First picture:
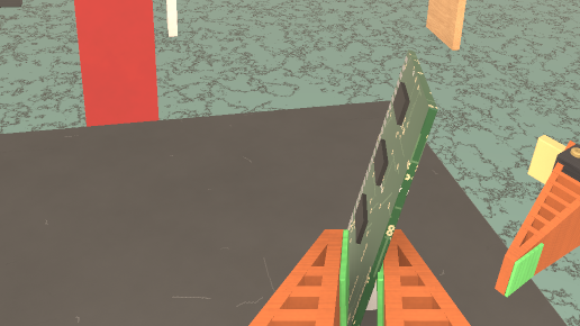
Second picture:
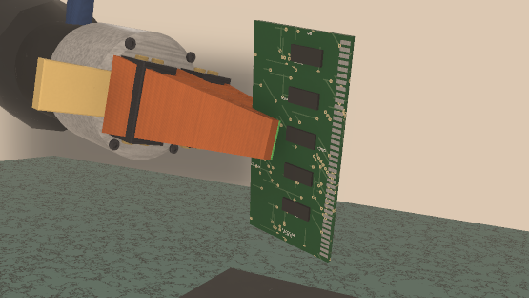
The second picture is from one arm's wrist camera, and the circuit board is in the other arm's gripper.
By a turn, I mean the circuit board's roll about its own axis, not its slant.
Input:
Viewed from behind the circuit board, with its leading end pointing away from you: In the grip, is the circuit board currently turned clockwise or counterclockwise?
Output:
clockwise
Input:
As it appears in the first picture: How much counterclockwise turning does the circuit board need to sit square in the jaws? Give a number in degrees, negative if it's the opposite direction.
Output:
18
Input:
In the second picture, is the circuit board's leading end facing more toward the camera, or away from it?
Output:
toward
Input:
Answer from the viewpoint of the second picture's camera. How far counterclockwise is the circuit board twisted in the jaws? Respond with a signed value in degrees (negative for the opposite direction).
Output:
18
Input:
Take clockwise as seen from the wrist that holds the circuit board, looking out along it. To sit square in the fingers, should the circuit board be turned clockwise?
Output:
no
